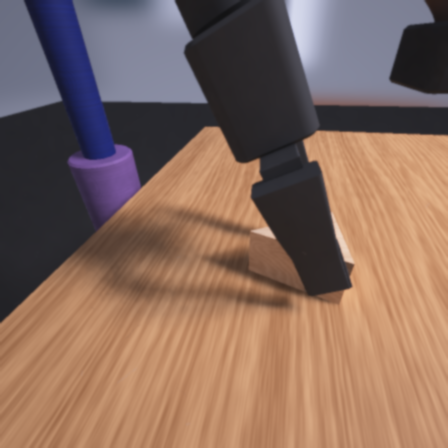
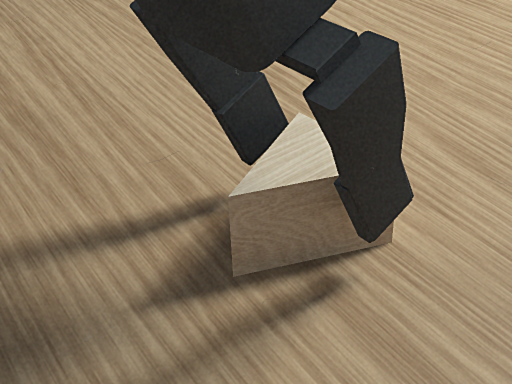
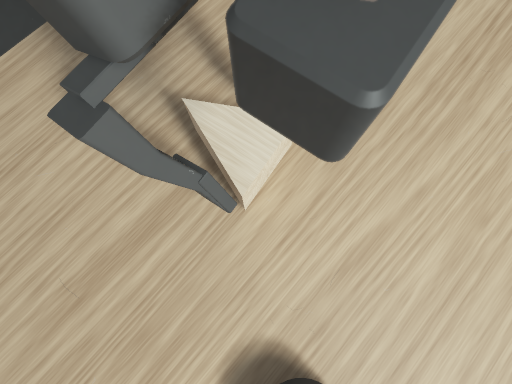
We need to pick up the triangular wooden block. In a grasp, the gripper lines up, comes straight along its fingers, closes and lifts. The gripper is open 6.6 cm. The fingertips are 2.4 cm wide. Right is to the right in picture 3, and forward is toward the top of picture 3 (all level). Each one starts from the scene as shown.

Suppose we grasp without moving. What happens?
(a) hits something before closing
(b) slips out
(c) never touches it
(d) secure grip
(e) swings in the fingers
d

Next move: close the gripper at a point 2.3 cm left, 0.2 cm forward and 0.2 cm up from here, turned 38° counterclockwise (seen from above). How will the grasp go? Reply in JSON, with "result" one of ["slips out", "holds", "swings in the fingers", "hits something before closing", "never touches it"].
{"result": "holds"}

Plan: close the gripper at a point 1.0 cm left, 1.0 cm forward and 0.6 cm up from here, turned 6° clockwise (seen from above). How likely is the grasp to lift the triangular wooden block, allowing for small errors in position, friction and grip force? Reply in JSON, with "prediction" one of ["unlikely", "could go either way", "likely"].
{"prediction": "likely"}

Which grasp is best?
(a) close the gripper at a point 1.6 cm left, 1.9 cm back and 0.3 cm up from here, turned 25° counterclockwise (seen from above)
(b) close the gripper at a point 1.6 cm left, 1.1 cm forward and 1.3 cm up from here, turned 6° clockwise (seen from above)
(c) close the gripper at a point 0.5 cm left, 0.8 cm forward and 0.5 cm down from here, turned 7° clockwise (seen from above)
(c)

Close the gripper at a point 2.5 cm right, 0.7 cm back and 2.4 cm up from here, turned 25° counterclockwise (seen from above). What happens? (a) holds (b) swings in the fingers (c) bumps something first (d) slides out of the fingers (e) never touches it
e

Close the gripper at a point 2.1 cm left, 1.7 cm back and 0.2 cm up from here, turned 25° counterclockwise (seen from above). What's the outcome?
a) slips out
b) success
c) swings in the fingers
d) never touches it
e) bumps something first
e

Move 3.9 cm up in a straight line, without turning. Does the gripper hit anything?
No

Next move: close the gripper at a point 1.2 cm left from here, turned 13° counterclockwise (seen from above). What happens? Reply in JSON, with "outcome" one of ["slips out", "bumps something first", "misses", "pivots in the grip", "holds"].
{"outcome": "holds"}

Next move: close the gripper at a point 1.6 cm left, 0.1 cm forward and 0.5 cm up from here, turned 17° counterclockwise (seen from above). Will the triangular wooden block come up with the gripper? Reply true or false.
true

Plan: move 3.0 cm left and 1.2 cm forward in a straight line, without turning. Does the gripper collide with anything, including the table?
No.
